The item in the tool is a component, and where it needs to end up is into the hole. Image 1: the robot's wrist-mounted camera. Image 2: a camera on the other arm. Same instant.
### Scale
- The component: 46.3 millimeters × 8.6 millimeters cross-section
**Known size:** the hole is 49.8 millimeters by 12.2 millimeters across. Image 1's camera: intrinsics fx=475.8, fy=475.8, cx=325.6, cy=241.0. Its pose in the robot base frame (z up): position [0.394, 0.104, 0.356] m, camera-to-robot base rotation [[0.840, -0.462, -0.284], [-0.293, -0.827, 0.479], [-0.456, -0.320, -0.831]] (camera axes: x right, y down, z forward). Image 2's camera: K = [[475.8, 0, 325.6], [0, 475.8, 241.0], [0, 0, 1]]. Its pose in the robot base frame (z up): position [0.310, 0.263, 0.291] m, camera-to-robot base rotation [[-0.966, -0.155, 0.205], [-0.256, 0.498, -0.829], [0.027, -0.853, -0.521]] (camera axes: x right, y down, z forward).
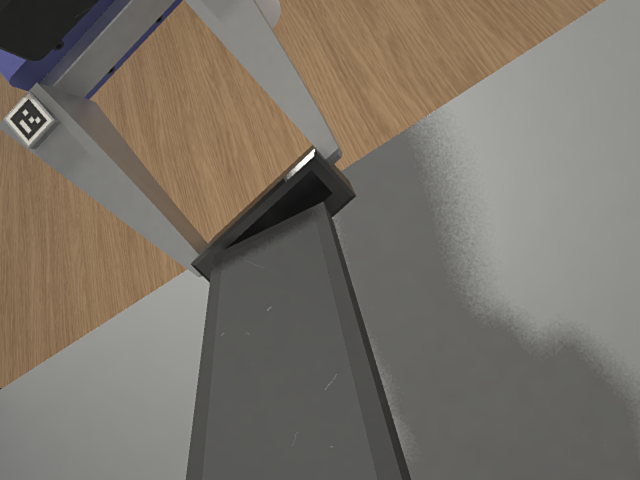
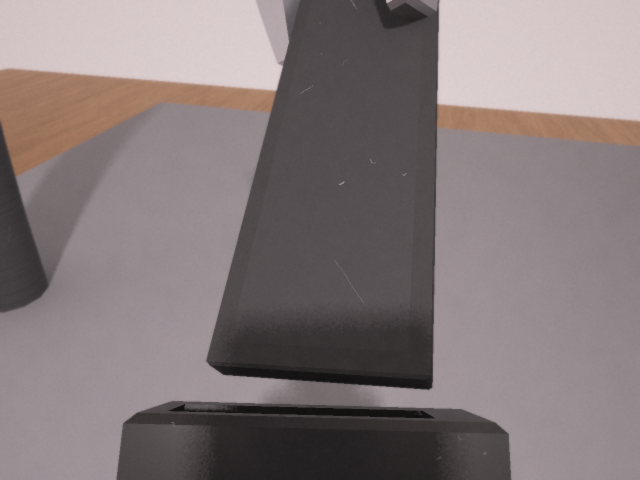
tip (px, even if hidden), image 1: (272, 236)
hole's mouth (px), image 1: (274, 224)
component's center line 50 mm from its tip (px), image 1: (279, 325)
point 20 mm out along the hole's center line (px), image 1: (269, 237)
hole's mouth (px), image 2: (302, 410)
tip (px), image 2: (315, 377)
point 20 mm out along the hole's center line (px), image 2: (306, 308)
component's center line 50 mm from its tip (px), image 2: (343, 182)
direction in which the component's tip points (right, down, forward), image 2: [-0.13, 0.86, -0.50]
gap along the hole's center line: 6.4 mm
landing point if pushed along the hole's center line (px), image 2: (314, 410)
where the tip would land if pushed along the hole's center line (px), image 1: (274, 232)
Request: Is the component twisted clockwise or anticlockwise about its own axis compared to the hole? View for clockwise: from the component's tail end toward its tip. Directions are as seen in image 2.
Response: clockwise
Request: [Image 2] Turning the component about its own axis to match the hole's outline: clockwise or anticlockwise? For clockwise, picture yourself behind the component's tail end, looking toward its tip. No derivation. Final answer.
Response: anticlockwise
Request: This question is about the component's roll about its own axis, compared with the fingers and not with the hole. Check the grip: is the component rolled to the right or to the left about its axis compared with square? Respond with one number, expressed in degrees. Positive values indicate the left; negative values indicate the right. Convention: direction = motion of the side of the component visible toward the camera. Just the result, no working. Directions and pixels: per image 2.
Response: -26
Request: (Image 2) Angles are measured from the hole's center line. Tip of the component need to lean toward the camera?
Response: No
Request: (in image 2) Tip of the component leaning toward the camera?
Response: Yes
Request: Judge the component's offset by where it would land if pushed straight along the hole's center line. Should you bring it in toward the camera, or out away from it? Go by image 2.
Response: In toward the camera
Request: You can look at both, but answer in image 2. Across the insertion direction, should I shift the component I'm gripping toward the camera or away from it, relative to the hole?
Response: I should shift it toward the camera.
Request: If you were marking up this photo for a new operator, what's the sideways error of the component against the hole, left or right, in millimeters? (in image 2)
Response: Right, 2.4 mm
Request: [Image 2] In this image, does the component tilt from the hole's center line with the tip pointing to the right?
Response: no
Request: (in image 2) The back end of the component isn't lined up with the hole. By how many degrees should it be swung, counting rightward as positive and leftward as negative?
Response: -6°
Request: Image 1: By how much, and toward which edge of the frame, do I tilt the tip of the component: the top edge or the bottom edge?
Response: 17° toward the bottom edge
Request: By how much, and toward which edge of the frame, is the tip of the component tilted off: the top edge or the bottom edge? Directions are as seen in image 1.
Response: 17° toward the top edge
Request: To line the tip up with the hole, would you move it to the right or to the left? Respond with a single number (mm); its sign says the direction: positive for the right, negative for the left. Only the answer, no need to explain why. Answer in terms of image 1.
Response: 0.3
